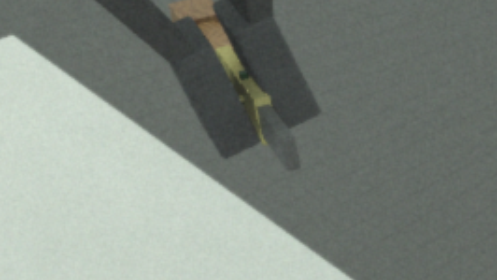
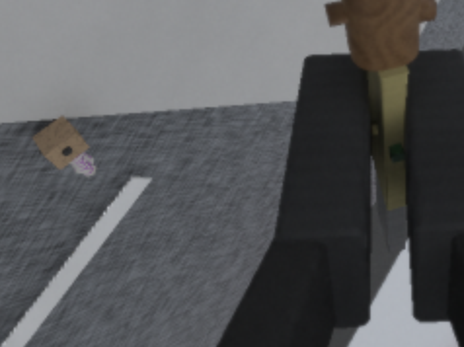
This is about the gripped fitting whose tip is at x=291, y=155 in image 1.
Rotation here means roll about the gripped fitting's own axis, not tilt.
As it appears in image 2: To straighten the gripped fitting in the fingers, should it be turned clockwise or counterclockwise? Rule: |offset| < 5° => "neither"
clockwise

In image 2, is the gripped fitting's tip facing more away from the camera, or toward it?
away

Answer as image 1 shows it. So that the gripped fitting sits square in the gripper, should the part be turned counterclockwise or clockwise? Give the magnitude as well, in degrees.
14° counterclockwise
